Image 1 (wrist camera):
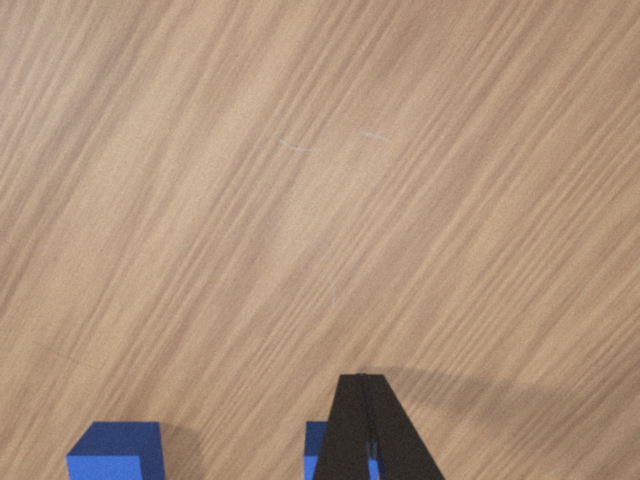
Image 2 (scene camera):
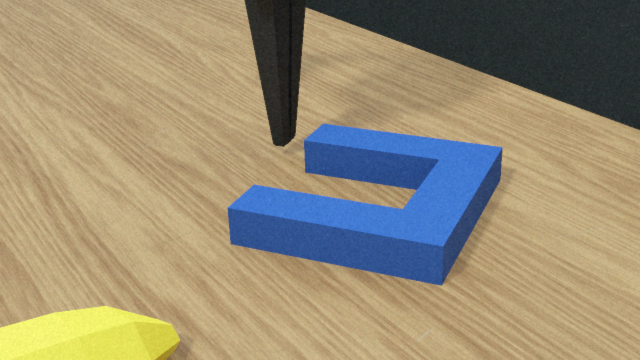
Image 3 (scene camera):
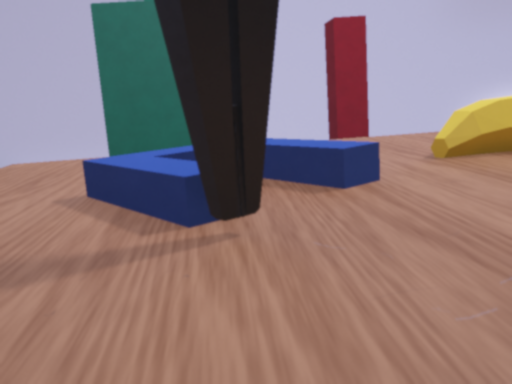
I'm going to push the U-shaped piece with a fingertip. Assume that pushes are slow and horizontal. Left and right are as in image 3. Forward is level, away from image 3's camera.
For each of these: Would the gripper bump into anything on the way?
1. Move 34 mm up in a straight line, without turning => No.
